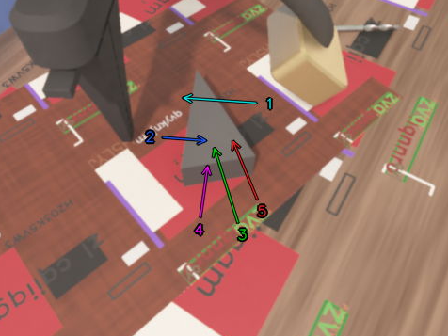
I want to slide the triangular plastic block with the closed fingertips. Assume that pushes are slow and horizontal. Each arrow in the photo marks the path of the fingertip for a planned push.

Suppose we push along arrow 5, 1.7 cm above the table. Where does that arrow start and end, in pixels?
From (257, 199) to (233, 141)

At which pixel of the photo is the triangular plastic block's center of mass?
(210, 138)

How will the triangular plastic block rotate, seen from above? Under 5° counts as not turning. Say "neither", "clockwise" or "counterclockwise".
counterclockwise
